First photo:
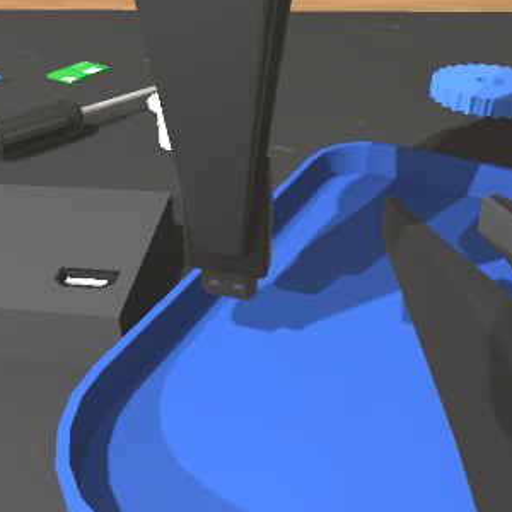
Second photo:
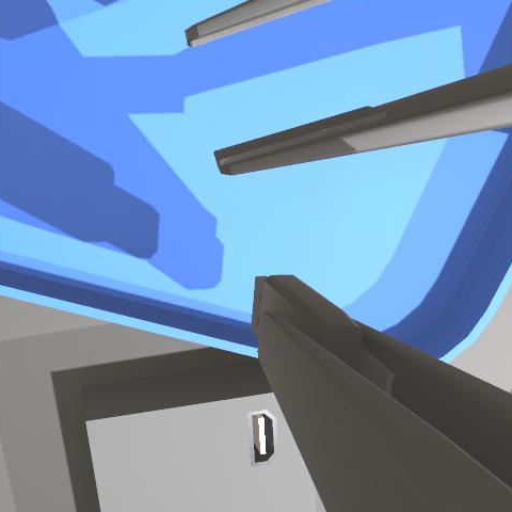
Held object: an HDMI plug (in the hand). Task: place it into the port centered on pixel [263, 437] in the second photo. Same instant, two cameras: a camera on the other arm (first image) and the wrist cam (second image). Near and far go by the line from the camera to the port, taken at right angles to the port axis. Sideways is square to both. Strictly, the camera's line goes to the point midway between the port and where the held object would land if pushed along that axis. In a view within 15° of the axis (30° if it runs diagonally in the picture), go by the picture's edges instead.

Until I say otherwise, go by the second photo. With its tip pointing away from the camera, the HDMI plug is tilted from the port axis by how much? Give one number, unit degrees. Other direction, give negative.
0
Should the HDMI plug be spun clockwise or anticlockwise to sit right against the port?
anticlockwise
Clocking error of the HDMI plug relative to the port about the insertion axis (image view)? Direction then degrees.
CW 8 deg
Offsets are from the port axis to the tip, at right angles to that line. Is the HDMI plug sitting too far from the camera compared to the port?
No
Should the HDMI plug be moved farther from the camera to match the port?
Yes
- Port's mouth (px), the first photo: (85, 278)
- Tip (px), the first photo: (228, 291)
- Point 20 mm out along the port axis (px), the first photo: (73, 215)
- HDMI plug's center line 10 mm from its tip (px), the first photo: (228, 260)
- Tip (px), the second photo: (261, 303)
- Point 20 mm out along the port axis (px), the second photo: (292, 486)
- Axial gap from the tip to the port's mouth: 0 mm
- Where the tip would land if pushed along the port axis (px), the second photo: (261, 302)
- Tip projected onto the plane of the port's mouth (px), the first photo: (228, 292)
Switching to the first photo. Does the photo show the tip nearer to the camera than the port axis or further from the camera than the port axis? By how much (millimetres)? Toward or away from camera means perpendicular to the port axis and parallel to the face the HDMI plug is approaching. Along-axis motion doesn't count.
Nearer, 14 mm
